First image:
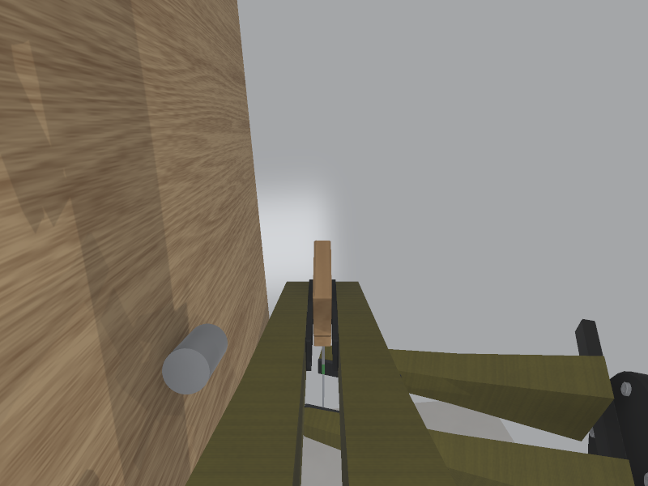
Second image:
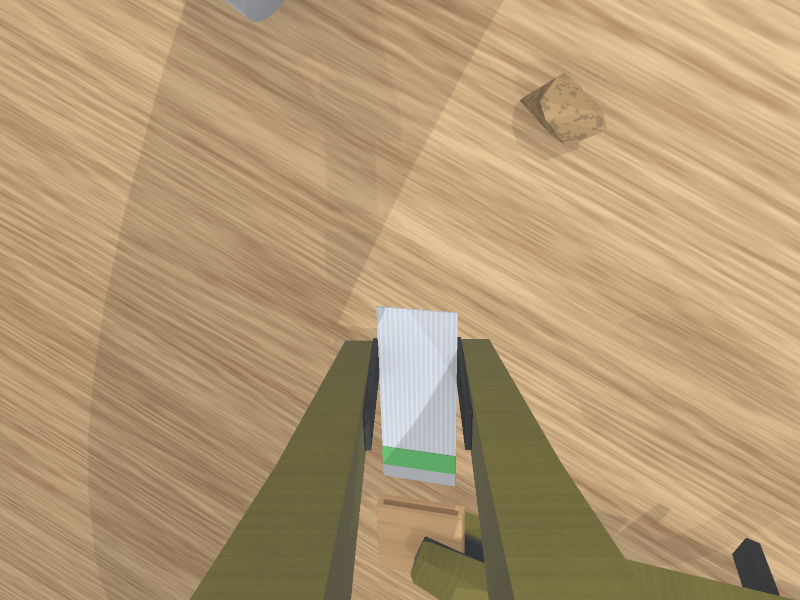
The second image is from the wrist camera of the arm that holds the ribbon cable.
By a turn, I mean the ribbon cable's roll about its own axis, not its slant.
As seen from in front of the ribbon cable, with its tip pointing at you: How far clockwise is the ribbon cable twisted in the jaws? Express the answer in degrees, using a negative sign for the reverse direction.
-13
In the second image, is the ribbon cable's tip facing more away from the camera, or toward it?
Away
